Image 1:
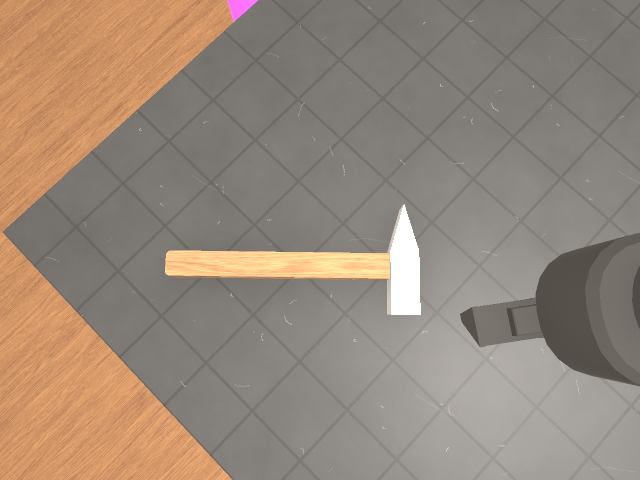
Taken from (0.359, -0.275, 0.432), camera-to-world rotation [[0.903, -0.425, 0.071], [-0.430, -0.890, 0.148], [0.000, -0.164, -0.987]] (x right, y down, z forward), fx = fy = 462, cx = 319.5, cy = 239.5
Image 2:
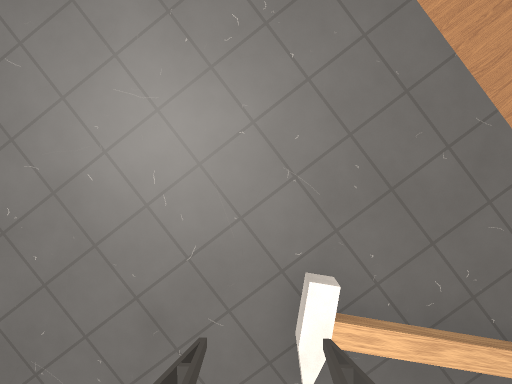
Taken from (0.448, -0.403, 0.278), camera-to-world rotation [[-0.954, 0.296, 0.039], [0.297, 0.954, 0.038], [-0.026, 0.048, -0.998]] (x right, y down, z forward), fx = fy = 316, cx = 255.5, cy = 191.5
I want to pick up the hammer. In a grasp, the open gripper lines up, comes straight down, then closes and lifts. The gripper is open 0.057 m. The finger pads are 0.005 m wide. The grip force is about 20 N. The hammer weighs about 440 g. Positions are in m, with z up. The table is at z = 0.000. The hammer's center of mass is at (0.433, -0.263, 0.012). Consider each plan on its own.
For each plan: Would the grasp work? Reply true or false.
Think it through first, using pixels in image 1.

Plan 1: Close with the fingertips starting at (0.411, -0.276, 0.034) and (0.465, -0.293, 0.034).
Open fingertips: (375, 291) and (440, 282)
Their height above the table: 0.034 m
Way in: clear.
Between the pads: nothing. They close 0.008 m short of it.
Answer: false

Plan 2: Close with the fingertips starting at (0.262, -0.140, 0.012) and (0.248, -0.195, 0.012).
Open fingertips: (162, 228) and (170, 289)
Their height above the table: 0.012 m
Way in: clear.
The fingers overlap it by 0.007 m from their tips.
They meet a corner or a slope.
That's too steep for friction to hold.
Answer: false
